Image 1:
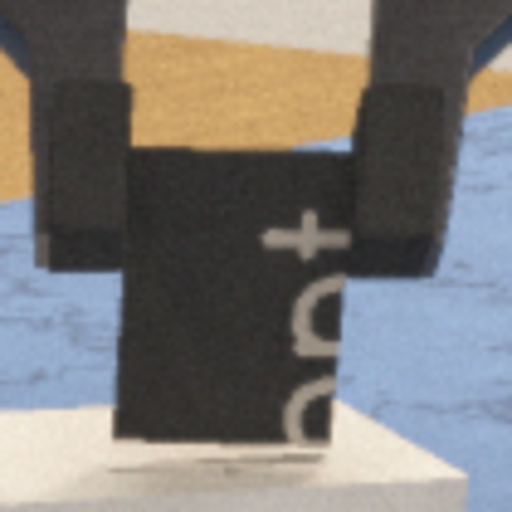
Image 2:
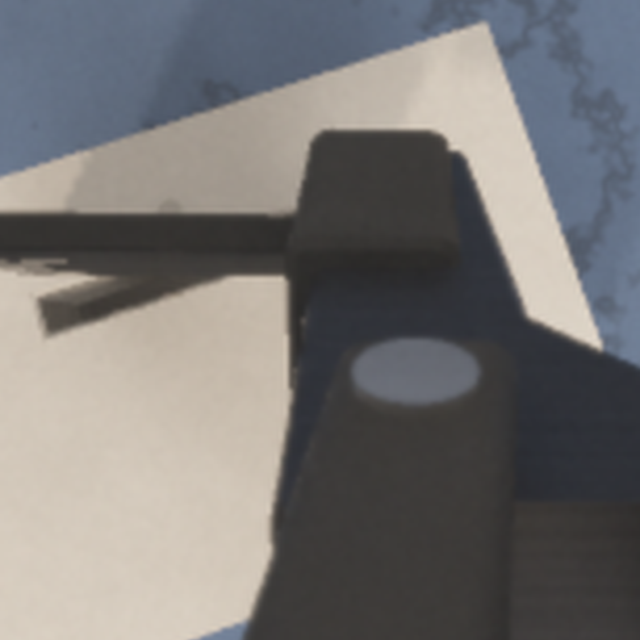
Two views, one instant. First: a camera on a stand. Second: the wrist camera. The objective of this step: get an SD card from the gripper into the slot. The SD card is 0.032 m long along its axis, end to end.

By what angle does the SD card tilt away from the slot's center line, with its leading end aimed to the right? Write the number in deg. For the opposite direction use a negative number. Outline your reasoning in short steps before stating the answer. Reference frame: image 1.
Leading end at (220, 443)
30 mm back along its center line: (241, 168)
If it were straight, that would be at (240, 169)
The difference has a component of 1.4 px to the right
At about 9.41 px/mm, that's 1.4 / 9.41 = 0.1 mm
Its rear end leans asin(0.1 / 30) = 0° that way
Answer: 0
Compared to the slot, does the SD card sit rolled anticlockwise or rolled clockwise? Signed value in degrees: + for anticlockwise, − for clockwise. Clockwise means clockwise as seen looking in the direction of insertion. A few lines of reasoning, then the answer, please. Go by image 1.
Across its leading end, its midline runs from (111, 439) to (330, 446)
Matched to the slot, that would run from (117, 447) to (322, 439)
So it's rolled about 19° clockwise
Answer: -19
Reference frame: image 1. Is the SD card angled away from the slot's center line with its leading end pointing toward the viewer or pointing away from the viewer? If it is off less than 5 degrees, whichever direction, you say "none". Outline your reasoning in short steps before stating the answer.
If it were straight, the SD card would be seen about 77° from end-on
It's seen about 79° from end-on
Its rear end leans 79 - 77 = 2° away from the viewer, so its leading end points toward the viewer
Answer: none
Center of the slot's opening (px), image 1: (218, 463)
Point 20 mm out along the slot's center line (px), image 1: (231, 283)
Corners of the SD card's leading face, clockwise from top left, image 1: (111, 438), (329, 445), (330, 448), (111, 441)
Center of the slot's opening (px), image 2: (188, 266)
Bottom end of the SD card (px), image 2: (183, 263)
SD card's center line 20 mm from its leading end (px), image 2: (125, 246)
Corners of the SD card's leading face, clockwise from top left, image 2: (34, 249), (331, 251), (331, 277), (33, 275)
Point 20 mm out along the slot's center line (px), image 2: (135, 239)
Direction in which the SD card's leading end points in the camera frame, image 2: [-0.06, 0.06, 1.00]
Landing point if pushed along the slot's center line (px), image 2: (188, 265)
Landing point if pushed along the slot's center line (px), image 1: (218, 463)
